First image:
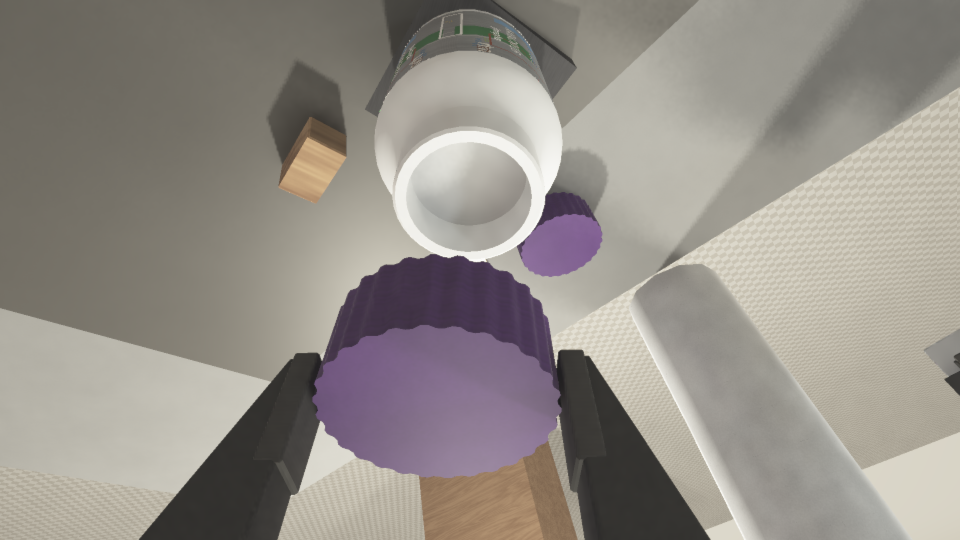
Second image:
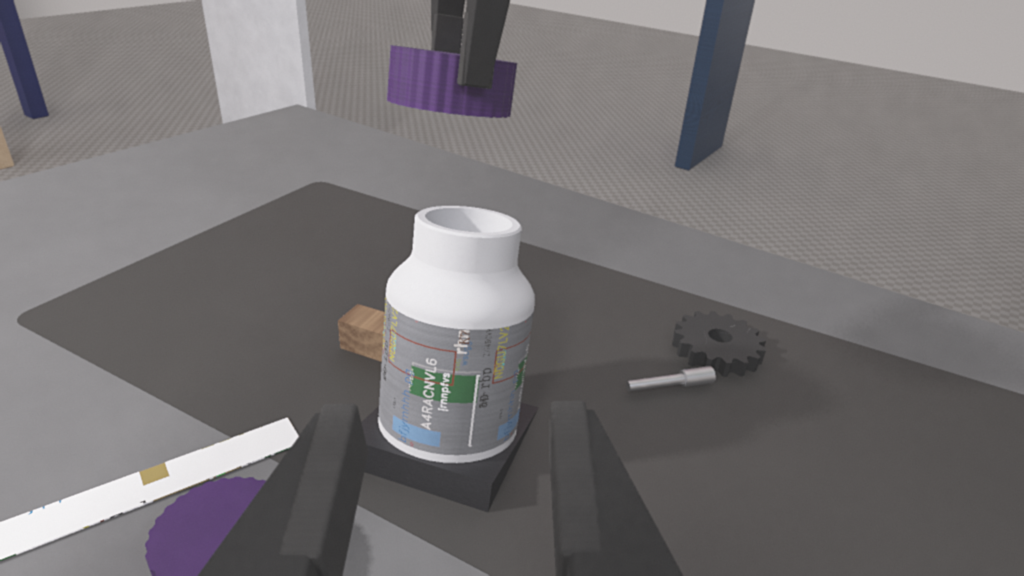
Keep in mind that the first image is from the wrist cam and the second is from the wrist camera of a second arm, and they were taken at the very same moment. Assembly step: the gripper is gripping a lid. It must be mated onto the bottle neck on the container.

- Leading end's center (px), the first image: [444, 339]
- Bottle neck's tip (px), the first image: [469, 201]
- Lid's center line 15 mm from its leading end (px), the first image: [440, 388]
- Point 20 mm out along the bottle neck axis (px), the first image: [469, 239]
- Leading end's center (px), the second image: [449, 107]
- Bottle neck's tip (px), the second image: [469, 219]
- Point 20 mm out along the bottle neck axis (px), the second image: [473, 174]
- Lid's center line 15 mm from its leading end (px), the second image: [453, 70]
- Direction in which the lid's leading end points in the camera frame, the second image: [-0.13, 0.94, 0.32]
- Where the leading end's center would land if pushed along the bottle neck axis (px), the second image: [440, 214]
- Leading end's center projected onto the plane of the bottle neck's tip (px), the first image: [449, 233]
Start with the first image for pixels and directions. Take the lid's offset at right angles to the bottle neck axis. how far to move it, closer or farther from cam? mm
closer, 12.0 mm
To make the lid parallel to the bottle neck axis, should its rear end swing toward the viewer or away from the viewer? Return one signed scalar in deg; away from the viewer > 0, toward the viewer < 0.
1
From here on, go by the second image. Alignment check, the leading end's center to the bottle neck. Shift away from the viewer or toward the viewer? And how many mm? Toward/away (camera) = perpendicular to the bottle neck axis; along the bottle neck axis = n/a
3.7 mm toward
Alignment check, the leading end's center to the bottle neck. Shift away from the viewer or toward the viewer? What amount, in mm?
3.7 mm toward
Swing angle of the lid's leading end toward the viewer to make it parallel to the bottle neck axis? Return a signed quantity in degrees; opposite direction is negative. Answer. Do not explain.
-1
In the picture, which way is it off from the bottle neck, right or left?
left
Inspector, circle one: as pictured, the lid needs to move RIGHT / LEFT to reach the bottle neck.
Right
